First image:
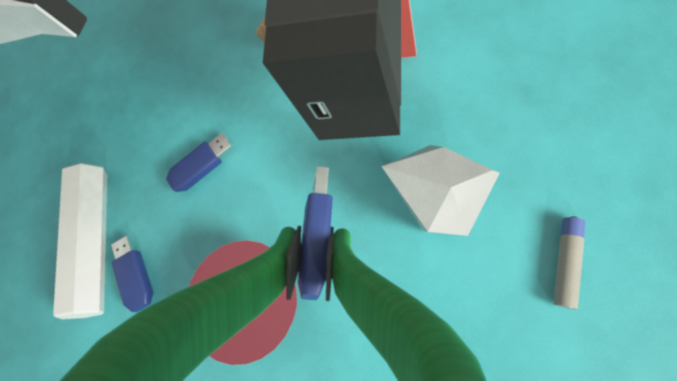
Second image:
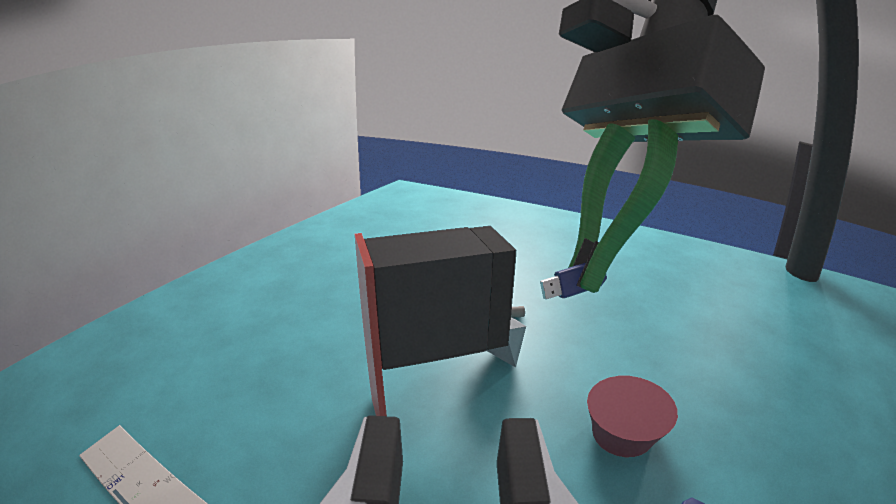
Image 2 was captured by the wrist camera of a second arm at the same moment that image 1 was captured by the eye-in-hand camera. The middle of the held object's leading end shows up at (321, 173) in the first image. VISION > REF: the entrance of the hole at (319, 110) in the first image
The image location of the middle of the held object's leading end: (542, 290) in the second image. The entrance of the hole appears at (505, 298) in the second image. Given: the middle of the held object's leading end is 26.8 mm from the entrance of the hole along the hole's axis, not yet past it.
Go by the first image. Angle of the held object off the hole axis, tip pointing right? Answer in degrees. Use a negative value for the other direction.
2

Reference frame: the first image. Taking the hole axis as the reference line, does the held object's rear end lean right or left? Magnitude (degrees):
Left, 2°

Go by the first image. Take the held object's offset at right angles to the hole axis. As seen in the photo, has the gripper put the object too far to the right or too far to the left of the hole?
It has put it too far to the right.

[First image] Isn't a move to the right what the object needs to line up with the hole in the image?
No

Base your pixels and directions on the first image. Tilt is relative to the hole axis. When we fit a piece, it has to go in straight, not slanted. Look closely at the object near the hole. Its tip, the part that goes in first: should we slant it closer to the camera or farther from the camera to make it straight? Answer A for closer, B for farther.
A

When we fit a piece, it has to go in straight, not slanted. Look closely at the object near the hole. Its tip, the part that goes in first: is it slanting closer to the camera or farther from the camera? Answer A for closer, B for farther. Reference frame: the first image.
B

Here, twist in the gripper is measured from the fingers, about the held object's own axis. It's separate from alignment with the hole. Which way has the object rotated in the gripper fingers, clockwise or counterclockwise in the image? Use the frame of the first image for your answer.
Clockwise

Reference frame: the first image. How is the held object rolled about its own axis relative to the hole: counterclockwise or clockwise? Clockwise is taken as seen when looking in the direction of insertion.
Clockwise

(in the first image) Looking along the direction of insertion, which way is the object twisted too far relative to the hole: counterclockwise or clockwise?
clockwise
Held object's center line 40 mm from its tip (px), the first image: (312, 275)
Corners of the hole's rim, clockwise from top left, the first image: (308, 103), (321, 102), (330, 117), (318, 118)
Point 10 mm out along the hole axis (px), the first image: (318, 133)
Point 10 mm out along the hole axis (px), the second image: (520, 296)
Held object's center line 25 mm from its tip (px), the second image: (575, 280)
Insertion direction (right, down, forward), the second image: [-0.96, 0.12, -0.27]
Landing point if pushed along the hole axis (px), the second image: (504, 297)
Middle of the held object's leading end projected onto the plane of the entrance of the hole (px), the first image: (324, 110)
